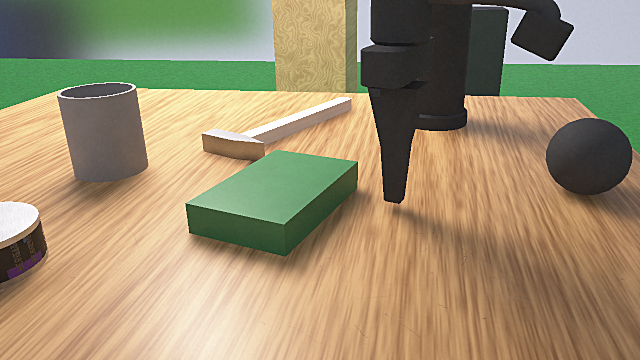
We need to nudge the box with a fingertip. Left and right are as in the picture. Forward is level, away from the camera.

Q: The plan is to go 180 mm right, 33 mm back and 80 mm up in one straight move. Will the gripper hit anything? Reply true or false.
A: false
